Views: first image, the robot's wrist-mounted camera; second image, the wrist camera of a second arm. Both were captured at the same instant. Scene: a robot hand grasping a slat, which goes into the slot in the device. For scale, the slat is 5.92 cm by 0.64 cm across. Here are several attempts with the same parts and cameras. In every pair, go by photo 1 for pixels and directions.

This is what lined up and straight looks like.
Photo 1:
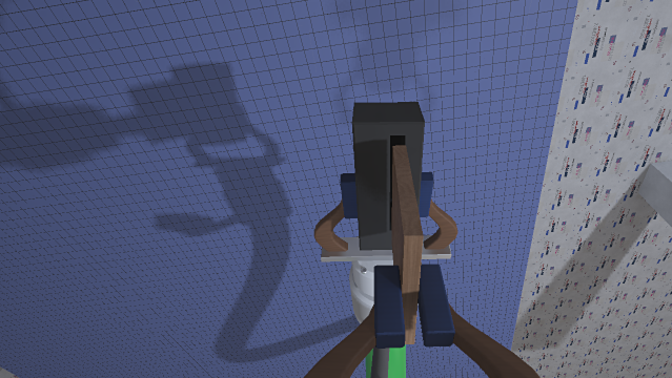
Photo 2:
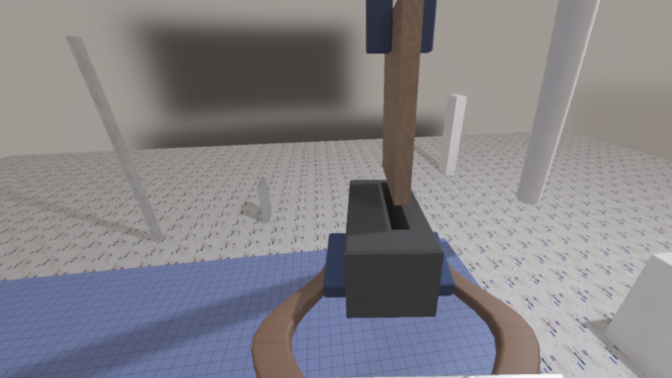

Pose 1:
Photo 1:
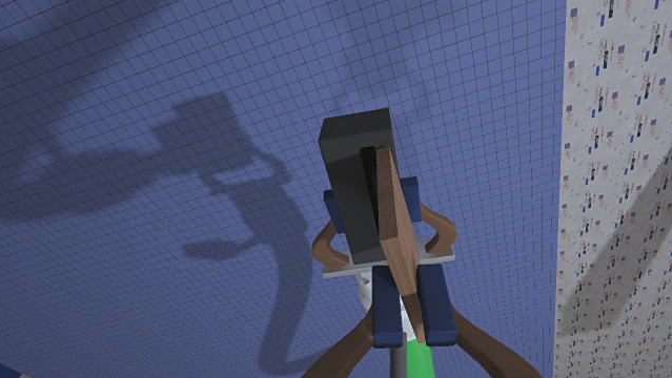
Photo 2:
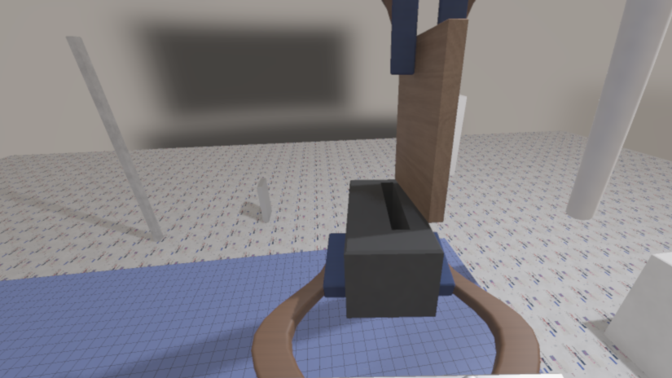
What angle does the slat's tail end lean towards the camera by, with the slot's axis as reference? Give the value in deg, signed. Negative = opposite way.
0
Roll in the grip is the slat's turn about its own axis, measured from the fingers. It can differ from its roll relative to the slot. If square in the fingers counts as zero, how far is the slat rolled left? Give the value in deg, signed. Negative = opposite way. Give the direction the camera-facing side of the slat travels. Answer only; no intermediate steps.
16
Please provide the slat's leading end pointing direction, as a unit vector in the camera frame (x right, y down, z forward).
[-0.04, -0.61, 0.79]

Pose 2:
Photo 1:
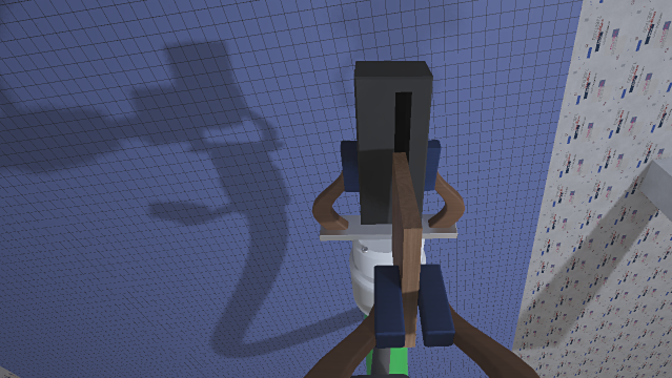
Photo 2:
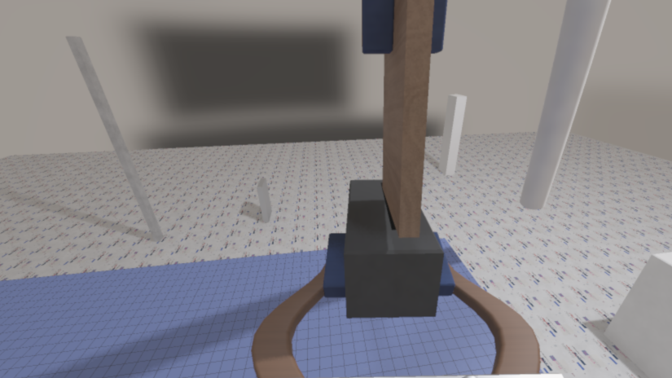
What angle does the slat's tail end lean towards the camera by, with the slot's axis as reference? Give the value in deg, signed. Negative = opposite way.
5
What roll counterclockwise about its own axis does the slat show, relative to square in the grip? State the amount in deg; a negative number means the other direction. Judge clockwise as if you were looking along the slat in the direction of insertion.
0
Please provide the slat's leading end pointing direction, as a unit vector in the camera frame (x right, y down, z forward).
[-0.04, -0.55, 0.84]

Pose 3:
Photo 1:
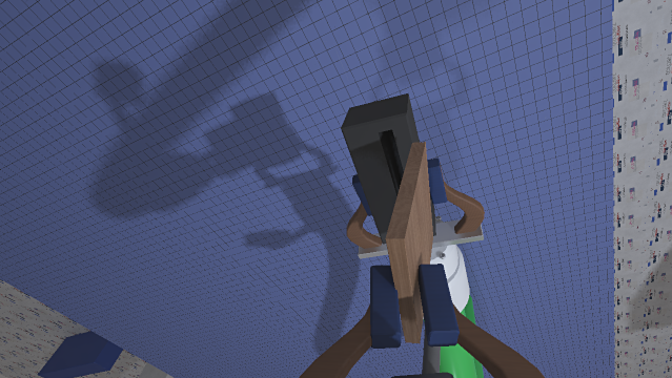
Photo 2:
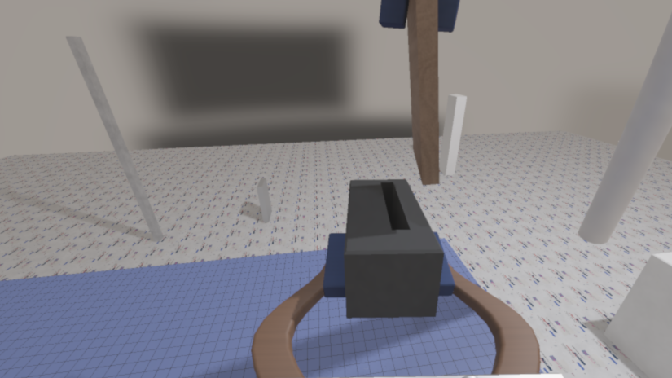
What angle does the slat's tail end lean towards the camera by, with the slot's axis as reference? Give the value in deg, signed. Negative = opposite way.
-1
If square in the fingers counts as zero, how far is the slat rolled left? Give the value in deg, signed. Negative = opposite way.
9
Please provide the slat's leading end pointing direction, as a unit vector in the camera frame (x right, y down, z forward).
[0.18, -0.64, 0.75]

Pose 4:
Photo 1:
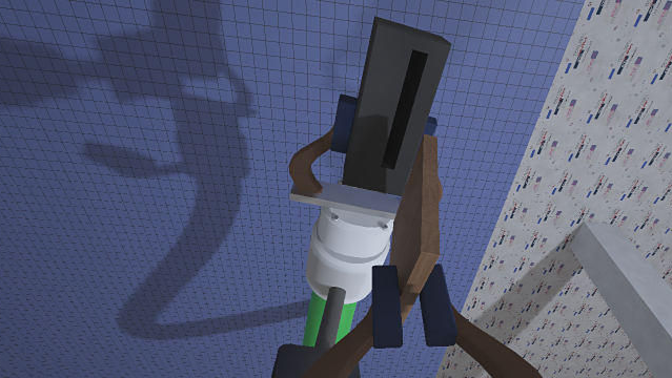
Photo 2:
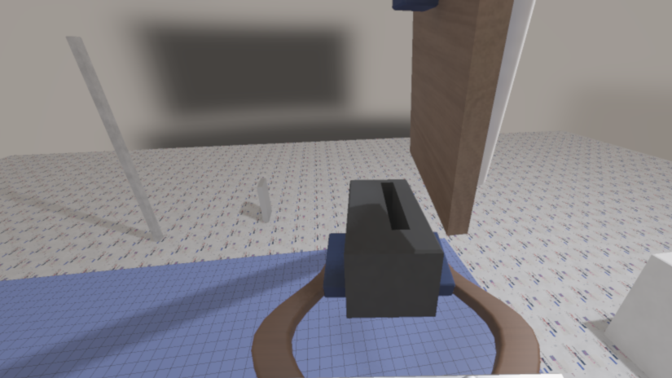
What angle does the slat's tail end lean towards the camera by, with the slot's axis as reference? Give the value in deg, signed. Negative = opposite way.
-9
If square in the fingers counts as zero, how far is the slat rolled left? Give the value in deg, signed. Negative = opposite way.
-12
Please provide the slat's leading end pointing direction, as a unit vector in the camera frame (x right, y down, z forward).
[0.08, -0.73, 0.68]

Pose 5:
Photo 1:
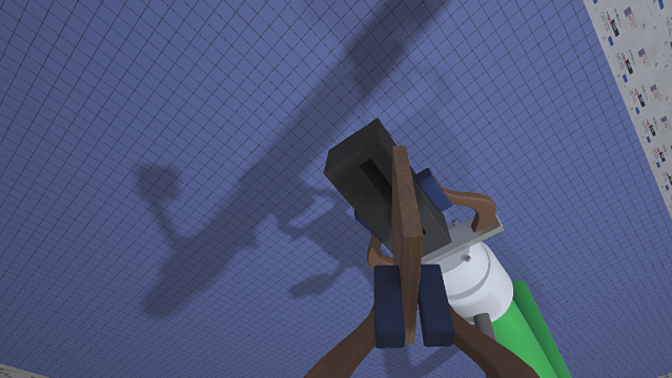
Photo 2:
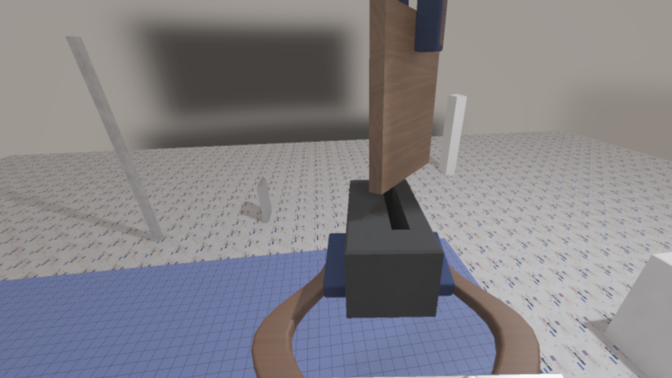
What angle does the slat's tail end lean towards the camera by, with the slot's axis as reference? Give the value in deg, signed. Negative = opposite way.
-1
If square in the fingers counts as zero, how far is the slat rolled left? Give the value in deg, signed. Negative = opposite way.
0
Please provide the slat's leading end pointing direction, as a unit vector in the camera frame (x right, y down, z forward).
[-0.04, -0.61, 0.79]
